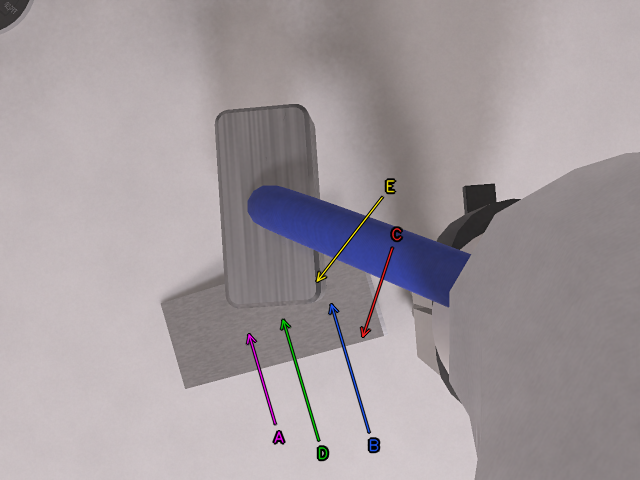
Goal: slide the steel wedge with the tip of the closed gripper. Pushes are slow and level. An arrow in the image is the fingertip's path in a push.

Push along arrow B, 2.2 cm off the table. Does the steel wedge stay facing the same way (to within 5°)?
No
